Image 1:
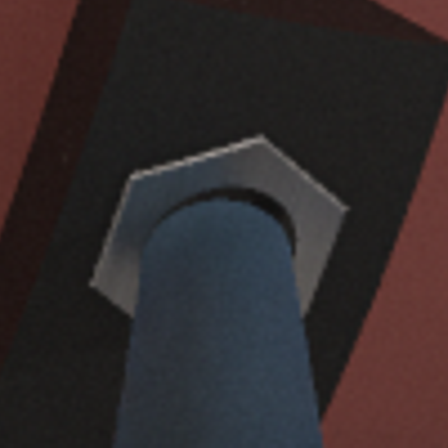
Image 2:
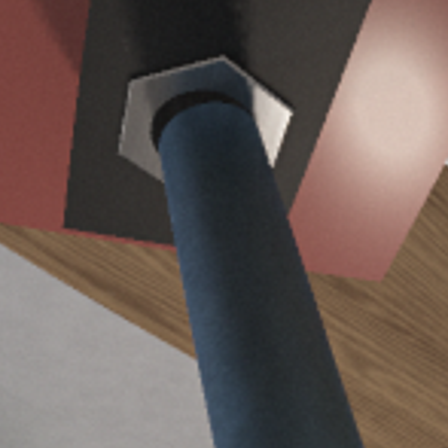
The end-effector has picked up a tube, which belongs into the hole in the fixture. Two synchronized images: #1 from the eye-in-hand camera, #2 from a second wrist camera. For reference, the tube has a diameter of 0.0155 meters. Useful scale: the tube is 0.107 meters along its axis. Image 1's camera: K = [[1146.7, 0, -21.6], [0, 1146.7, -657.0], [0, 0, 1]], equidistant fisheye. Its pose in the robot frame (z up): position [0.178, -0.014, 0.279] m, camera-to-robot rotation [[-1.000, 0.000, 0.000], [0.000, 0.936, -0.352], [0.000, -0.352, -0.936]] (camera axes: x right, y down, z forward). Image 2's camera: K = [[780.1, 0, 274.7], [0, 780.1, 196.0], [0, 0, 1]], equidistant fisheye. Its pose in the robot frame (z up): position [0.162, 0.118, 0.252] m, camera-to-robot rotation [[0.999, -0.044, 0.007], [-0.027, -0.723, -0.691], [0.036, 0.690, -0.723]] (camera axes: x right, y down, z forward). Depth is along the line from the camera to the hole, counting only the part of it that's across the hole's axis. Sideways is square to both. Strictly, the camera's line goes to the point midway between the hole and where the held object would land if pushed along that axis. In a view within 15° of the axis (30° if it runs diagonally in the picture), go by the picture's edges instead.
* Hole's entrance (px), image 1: [221, 252]
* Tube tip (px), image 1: [216, 262]
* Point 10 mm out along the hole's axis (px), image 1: [241, 289]
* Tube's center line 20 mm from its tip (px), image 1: [217, 347]
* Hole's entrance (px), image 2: [203, 133]
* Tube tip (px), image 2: [209, 144]
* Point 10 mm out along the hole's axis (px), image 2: [201, 177]
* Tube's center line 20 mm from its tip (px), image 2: [233, 238]
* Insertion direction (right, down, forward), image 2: [-0.04, -0.69, 0.72]
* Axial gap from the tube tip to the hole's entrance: 3 mm
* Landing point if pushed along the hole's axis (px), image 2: [210, 133]
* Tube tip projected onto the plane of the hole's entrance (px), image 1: [211, 253]

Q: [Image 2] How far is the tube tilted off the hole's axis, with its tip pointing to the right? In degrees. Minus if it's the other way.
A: -11
